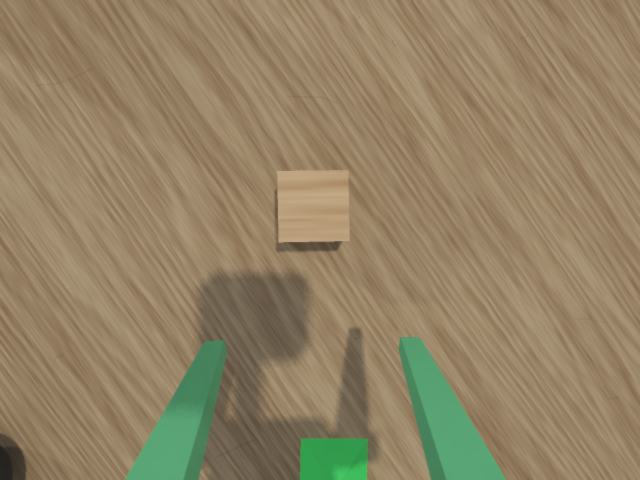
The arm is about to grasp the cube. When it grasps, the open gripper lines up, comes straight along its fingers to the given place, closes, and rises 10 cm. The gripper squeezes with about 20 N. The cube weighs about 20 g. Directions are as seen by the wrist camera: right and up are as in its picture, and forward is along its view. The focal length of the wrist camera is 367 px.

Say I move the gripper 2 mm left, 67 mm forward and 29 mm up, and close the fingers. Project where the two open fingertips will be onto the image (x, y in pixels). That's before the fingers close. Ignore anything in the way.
[255, 252] and [367, 250]

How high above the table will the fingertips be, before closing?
11 mm

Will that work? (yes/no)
no

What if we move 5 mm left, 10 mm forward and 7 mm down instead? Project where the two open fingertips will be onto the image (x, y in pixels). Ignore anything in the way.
[218, 359] and [379, 355]

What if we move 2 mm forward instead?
[227, 344] and [397, 340]

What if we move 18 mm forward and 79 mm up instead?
[237, 122] and [389, 121]

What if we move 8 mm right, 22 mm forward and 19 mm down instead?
[260, 378] and [406, 375]

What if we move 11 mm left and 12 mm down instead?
[191, 383] and [365, 379]

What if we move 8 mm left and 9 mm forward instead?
[208, 338] and [370, 335]

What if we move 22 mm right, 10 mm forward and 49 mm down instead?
[295, 476] and [455, 471]
